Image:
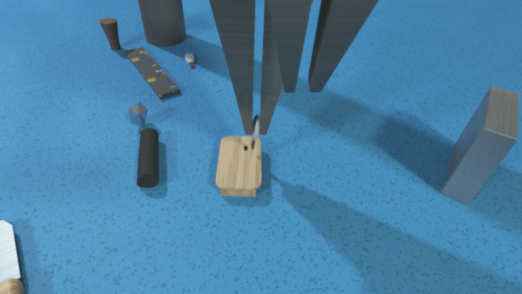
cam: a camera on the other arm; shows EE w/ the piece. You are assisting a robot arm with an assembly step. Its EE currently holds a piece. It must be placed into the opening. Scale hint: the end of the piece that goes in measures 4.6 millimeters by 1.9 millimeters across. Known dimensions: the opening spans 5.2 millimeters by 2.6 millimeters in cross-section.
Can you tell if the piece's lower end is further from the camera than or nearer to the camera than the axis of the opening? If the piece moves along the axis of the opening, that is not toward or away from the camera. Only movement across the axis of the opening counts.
nearer
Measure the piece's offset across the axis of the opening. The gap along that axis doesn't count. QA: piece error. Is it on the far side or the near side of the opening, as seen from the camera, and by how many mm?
Near side, 5.5 mm
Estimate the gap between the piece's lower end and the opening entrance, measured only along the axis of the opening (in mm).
6.0
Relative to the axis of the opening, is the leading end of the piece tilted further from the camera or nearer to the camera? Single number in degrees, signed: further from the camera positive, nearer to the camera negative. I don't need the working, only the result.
9
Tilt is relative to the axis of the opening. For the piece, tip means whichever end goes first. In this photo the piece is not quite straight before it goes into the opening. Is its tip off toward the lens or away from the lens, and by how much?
Away from the lens, 9°
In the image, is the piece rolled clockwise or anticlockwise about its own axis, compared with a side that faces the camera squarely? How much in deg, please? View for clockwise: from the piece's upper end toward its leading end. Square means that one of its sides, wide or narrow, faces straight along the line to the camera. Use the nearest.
Hard to tell from this view: somewhere between 13° clockwise and 44° anticlockwise. A closer look or another angle would help.
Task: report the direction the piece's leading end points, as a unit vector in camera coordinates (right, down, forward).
[-0.13, 0.62, 0.78]
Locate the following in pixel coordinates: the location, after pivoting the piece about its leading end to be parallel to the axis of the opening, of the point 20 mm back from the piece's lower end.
(252, 126)
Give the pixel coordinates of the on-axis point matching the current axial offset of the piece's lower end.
(245, 142)
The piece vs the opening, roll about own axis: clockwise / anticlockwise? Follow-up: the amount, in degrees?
Hard to tell from this view: probably between 33° clockwise and 25° anticlockwise. A closer look or another angle would help.
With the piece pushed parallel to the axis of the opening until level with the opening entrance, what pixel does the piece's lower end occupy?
(252, 153)
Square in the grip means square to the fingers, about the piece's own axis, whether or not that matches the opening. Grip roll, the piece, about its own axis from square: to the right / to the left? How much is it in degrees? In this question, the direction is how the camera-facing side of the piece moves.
Can't tell exactly from this view: probably between 6° left and 52° right. A closer look or another angle would help.
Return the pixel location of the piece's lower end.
(252, 147)
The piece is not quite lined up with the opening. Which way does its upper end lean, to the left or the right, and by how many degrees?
To the right, 5°
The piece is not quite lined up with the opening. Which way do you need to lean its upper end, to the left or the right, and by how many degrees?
To the left, 5°
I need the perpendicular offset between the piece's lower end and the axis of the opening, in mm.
7.5
